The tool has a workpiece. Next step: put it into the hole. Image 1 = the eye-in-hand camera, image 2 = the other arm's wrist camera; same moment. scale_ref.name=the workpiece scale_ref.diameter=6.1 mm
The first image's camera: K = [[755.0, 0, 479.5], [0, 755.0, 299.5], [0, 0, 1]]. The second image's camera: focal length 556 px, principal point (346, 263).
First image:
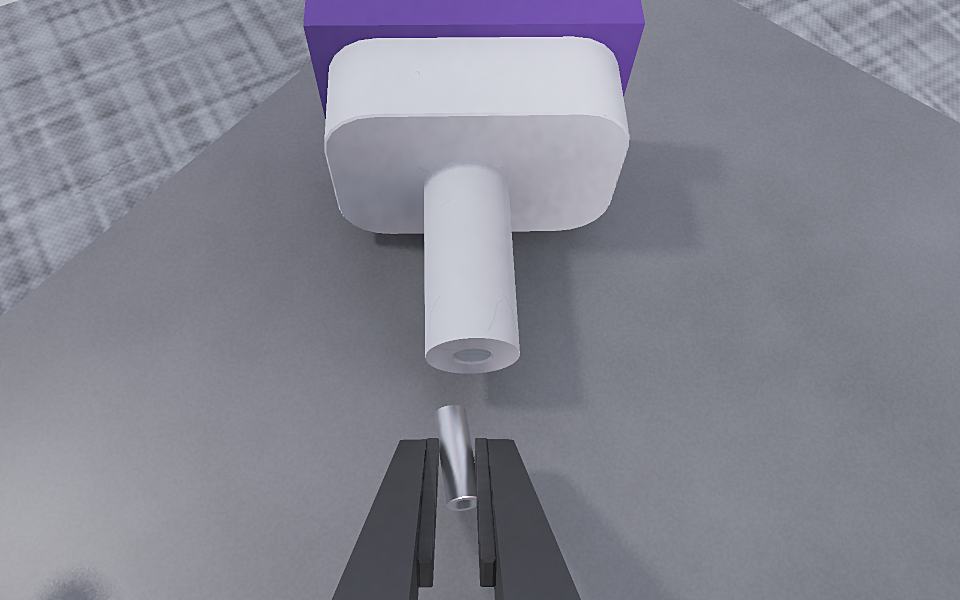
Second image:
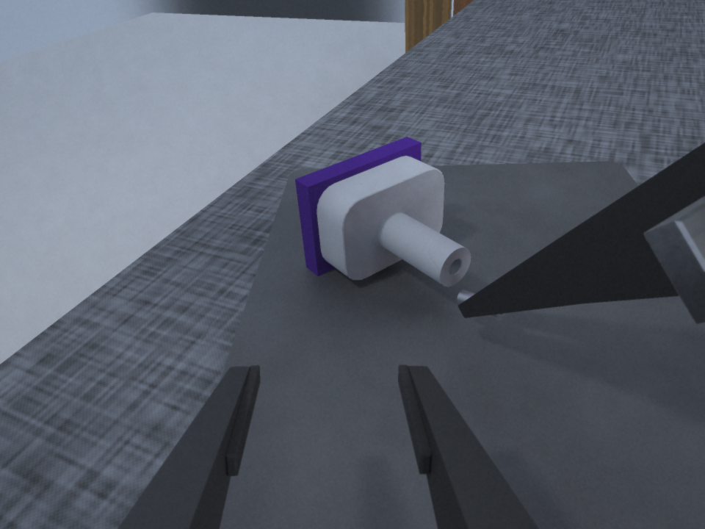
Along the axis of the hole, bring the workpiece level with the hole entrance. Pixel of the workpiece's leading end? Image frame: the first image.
(449, 372)
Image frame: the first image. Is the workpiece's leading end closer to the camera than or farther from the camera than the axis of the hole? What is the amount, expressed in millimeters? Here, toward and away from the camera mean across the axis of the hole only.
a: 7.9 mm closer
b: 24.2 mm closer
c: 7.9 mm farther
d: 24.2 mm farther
c
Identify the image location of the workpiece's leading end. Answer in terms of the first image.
(450, 413)
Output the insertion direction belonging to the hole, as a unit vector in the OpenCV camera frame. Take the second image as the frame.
[-0.60, -0.43, 0.67]
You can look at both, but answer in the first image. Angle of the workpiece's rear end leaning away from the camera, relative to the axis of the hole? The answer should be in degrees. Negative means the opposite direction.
-11
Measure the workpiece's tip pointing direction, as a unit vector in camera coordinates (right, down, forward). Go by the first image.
[-0.16, -0.79, 0.59]
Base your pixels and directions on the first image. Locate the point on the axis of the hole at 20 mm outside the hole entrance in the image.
(476, 464)
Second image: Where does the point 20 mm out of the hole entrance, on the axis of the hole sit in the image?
(494, 290)
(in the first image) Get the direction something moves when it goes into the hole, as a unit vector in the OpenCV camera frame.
[-0.04, -0.90, 0.44]
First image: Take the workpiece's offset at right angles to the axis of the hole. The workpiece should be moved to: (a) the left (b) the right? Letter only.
b
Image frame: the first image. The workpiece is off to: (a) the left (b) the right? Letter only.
a
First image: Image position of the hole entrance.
(472, 356)
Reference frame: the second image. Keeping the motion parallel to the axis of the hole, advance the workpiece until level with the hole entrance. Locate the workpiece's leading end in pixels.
(446, 287)
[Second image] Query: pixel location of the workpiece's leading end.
(461, 297)
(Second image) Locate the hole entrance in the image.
(455, 267)
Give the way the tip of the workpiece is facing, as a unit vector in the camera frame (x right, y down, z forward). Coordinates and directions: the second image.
[-0.66, -0.23, 0.71]
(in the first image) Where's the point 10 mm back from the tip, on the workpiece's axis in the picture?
(457, 461)
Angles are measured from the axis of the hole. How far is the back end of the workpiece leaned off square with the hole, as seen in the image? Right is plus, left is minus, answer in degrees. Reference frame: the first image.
7°
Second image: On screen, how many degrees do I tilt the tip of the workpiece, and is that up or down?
12°, up
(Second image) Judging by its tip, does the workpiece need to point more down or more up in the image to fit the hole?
up
